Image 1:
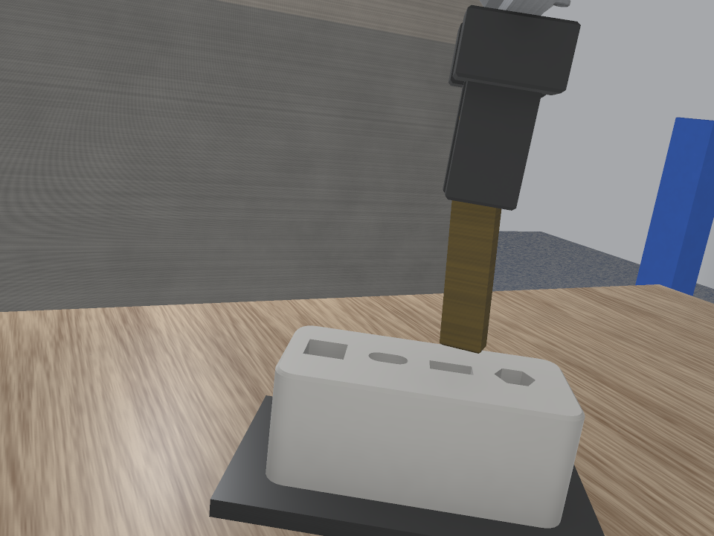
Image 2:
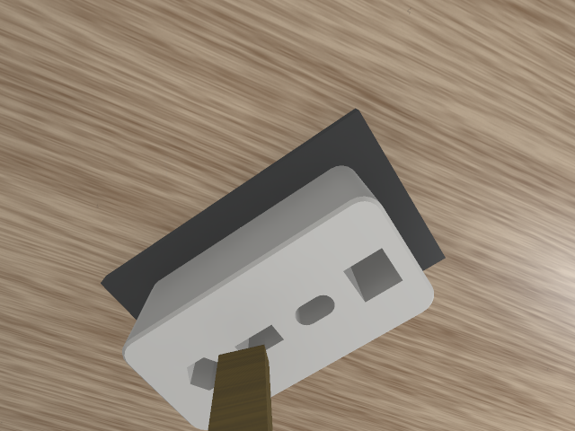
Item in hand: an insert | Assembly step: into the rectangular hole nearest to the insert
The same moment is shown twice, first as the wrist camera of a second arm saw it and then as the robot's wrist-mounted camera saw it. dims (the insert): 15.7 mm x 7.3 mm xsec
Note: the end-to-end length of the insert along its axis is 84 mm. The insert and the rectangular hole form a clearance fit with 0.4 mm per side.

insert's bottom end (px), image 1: [462, 346]
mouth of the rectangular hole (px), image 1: [451, 367]
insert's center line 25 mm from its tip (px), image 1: [468, 283]
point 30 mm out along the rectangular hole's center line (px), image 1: [463, 293]
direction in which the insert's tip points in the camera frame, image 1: [-0.04, 0.95, 0.31]
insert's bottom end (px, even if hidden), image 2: [244, 356]
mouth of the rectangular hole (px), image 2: [259, 343]
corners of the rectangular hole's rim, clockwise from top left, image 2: [234, 346], [271, 324], [284, 339], [247, 361]
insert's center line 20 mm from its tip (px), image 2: [242, 398]
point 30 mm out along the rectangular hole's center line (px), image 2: [257, 407]
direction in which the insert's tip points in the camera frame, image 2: [-0.08, -0.27, 0.96]
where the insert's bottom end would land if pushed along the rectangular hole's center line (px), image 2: [245, 336]
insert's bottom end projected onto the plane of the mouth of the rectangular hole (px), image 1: [457, 374]
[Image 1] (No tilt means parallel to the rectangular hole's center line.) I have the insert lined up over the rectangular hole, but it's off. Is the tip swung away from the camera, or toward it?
Away from the camera.
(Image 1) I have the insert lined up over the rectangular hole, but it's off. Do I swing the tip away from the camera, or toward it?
Toward the camera.
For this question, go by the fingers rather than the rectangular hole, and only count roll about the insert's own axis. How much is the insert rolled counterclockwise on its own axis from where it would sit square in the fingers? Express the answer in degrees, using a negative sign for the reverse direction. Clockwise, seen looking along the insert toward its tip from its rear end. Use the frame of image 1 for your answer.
-23
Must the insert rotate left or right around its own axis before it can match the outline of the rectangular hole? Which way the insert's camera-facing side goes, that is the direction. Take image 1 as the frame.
right
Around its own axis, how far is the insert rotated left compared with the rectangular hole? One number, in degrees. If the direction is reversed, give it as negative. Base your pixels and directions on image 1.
22
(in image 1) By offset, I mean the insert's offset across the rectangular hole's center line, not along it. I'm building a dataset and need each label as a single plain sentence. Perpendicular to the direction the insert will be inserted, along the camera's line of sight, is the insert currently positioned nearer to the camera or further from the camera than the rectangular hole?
It is positioned nearer to the camera.
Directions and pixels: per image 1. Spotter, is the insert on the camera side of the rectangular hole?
Yes
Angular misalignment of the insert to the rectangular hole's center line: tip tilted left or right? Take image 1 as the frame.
right
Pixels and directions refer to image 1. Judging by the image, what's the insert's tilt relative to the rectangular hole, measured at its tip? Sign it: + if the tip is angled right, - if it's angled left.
4°
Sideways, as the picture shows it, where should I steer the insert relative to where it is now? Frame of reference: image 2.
Further right
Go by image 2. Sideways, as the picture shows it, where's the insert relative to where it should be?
Too far left
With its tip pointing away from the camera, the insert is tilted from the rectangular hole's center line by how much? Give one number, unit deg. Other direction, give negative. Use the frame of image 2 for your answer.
5
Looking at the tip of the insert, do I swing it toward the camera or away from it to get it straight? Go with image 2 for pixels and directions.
Toward
